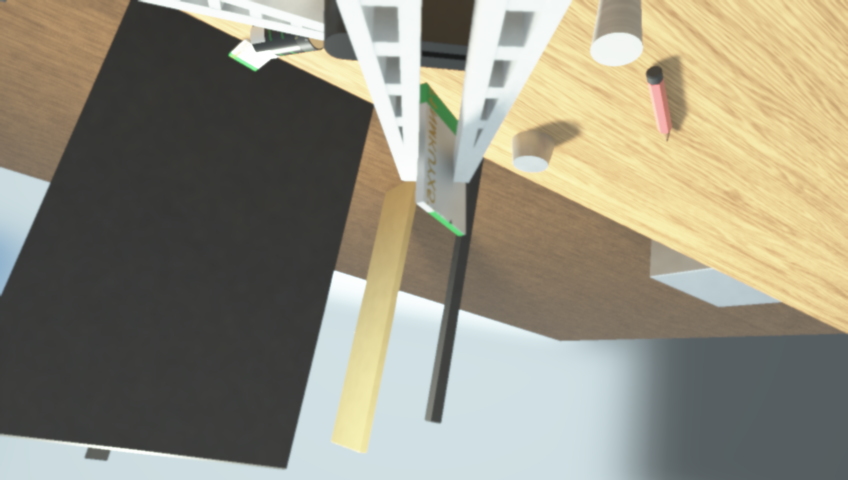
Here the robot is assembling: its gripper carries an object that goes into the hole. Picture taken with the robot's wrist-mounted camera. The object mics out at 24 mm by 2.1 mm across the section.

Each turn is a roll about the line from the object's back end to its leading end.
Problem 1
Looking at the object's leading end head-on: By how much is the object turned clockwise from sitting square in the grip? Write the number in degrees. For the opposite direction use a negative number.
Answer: +28
